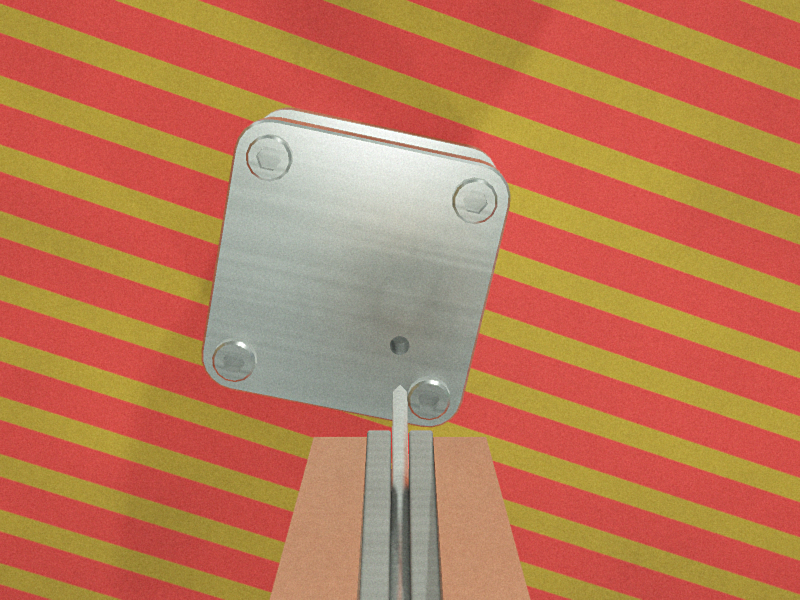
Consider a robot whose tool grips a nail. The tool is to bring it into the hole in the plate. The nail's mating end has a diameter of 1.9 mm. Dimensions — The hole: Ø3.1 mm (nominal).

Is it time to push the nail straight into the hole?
Yes. It's lined up and straight, so push it straight in.
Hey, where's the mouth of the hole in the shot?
[399, 345]
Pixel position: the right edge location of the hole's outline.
[409, 345]
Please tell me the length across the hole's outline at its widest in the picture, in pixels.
20
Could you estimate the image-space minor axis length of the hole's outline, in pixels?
19
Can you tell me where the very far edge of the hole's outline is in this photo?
[399, 354]
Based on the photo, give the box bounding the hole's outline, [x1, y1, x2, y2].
[389, 336, 409, 354]
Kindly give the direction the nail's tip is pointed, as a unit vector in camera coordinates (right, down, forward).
[0.00, -0.29, 0.96]
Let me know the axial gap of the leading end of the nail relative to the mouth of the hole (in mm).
18
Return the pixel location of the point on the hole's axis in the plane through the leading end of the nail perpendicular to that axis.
[399, 385]
